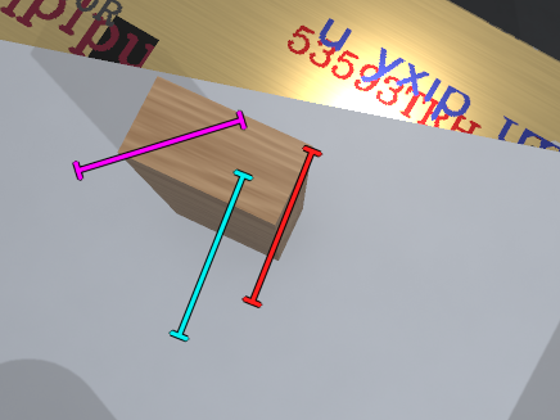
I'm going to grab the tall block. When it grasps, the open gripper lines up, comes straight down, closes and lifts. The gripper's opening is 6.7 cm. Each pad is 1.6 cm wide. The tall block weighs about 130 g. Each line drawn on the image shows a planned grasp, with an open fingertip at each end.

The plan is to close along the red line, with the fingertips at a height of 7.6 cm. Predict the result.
It's held firmly, and lifts cleanly.
